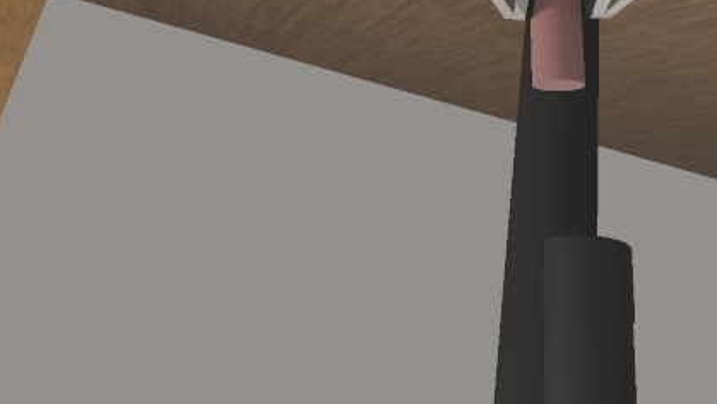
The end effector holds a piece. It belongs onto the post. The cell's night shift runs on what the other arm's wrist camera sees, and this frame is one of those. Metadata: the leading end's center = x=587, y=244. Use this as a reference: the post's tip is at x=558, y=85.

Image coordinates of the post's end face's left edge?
x=532, y=85
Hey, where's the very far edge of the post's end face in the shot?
x=559, y=90
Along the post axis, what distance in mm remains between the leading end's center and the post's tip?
30.6 mm
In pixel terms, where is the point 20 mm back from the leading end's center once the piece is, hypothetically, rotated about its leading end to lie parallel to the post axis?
x=593, y=366
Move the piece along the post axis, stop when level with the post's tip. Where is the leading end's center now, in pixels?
x=579, y=81
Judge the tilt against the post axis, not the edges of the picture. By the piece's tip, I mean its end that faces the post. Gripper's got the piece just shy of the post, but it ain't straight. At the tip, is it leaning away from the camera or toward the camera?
Away
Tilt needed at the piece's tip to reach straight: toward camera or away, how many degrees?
Toward, 12°
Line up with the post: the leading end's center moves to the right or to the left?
Left
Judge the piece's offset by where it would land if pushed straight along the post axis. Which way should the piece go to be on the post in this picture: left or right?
left
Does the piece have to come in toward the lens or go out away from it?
out
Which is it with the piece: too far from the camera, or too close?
Too close to the camera, 3.3 mm.
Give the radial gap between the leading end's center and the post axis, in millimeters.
5.3 mm
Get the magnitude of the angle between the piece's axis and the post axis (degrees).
12°
